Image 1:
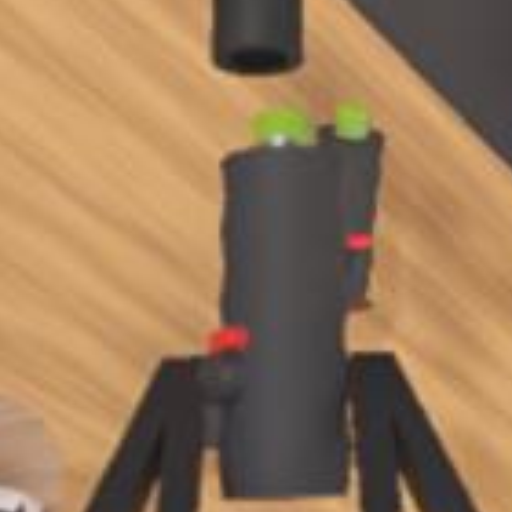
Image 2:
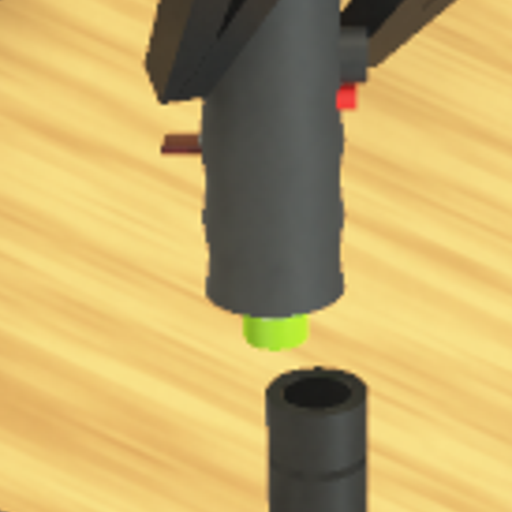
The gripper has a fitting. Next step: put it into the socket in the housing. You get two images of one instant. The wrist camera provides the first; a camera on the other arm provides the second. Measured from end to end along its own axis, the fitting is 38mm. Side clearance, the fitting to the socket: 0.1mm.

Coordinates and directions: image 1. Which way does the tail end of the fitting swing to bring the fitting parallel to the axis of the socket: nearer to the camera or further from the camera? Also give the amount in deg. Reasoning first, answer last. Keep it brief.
If it were straight, the fitting would be seen about 71° from end-on
It's seen about 71° from end-on
Its tail end leans 71 - 71 = 0°
Answer: 0°
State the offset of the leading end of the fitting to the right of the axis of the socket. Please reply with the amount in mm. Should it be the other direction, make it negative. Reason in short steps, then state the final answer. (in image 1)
Leading end at (282,117), socket at (257,61)
Gap along the axis ≈ 5.3 mm
Pushed straight in, it lands at (281,71)
Its miss has a component of 23.7 px to the right
Scale that way ≈ 9.33 px/mm
Offset = 23.7 / 9.33 = 2.5 mm
Answer: 2.5
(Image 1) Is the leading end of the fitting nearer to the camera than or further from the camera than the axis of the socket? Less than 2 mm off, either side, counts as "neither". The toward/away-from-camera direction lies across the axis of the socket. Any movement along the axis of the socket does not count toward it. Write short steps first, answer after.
Image 1: leading end at (282,117), socket at (257,61)
Image 2: leading end at (276,336), socket at (317,390)
Let g be the gap along the axis, d the offset away from image 1's camera, and s the offset to the right in image 1
s ≈ 2.5 mm
In image 1 it looks 6.0 mm out along the axis: 0.93 g + 0.36 d = 6.0
In image 2 it looks -3.9 mm across the axis (right is positive): -0.56 d - 0.83 s = -3.9
Solving: g = 5.2 mm, d = 3.3 mm
Answer: further
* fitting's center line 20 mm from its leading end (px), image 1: (283,306)
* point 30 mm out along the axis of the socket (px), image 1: (258,350)
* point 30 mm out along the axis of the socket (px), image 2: (314,88)
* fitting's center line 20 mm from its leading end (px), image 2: (272,136)
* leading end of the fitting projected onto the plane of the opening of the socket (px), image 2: (277,385)
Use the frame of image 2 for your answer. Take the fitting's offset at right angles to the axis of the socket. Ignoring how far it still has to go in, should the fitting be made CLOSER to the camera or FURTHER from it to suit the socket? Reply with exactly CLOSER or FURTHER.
CLOSER
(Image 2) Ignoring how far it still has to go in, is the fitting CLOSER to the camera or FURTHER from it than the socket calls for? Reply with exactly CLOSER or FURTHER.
FURTHER
